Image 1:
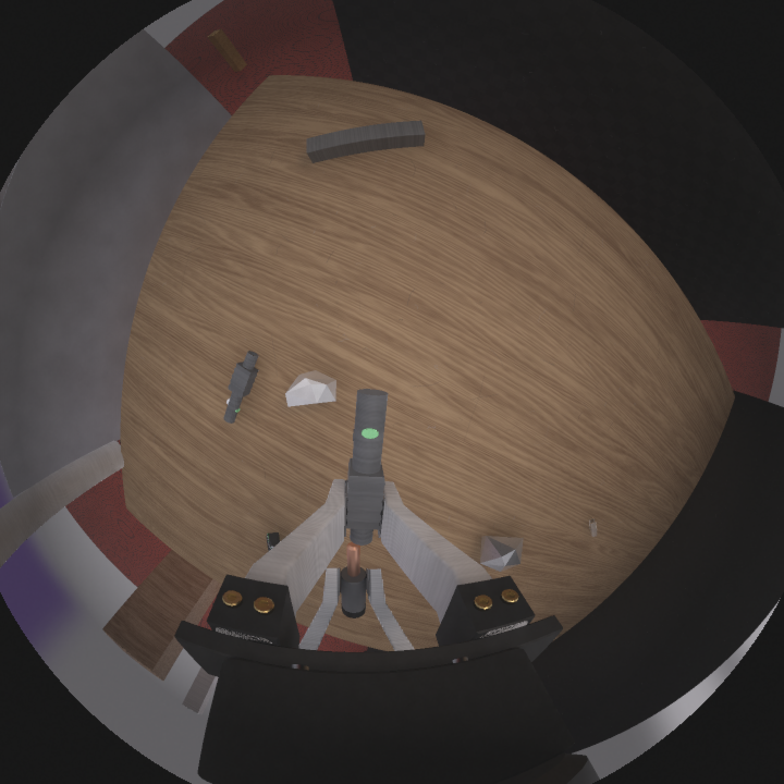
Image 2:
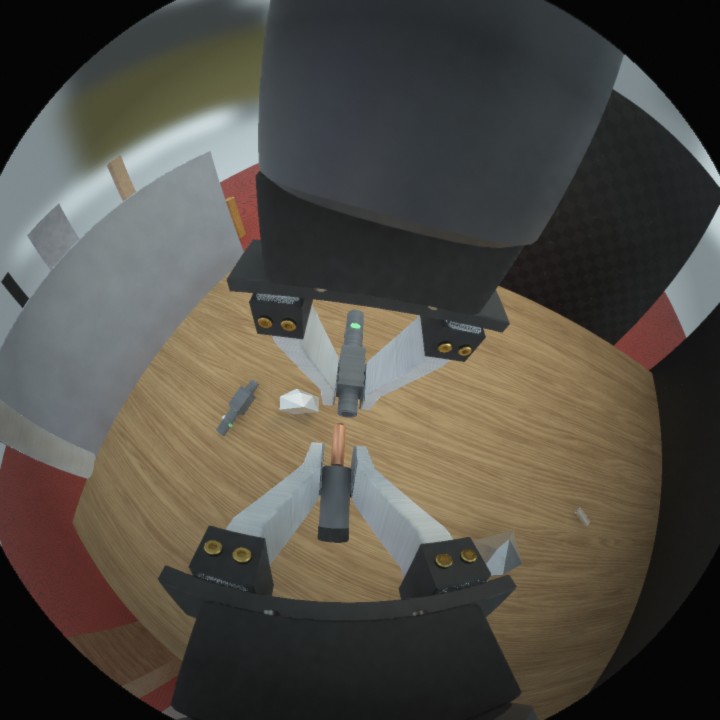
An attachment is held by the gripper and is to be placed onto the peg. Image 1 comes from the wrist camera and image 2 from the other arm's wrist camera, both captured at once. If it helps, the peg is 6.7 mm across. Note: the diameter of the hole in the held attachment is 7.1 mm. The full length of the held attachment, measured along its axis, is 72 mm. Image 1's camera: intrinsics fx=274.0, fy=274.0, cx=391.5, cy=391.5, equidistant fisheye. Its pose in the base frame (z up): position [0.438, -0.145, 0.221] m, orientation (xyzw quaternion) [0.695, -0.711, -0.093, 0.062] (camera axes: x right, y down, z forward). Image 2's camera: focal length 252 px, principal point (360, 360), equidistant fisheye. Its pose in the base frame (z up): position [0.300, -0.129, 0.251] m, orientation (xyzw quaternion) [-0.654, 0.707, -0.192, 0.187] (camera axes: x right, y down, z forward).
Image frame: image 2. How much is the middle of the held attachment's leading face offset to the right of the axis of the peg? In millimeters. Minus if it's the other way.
+3.6
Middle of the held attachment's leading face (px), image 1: (361, 538)
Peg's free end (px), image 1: (353, 544)
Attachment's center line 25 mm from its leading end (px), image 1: (363, 496)
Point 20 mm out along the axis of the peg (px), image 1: (354, 513)
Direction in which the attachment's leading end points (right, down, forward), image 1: [-0.10, 0.98, 0.19]
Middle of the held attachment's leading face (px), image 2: (347, 414)
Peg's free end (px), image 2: (339, 424)
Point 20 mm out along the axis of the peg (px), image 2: (342, 390)
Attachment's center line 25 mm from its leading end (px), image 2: (350, 374)
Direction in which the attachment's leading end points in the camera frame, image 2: [-0.06, 0.84, -0.54]
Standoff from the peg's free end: 5.5 mm
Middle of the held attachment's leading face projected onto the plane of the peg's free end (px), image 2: (346, 424)
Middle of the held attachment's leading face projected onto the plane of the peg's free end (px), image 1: (360, 546)
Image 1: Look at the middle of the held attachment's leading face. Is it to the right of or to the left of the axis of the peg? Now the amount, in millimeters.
3.5 mm right
